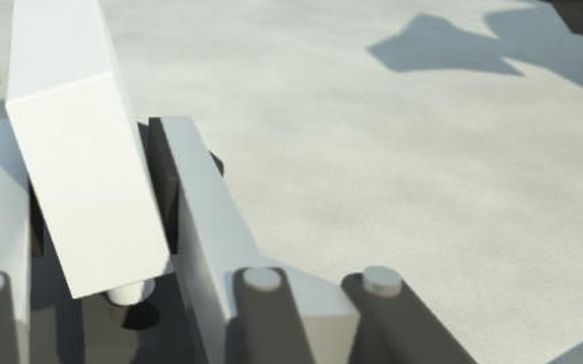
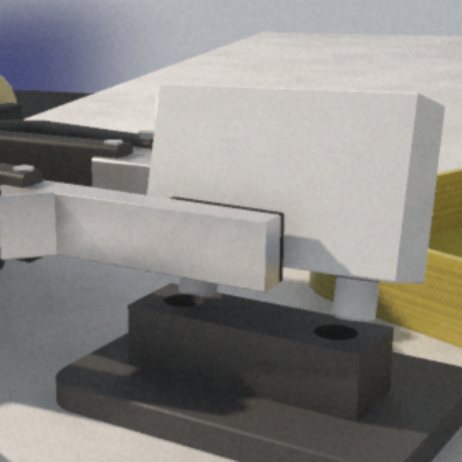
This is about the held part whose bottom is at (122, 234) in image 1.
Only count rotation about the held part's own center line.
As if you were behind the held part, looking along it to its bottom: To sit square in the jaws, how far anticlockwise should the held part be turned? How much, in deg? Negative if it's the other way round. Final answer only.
0
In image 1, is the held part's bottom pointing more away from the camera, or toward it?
away
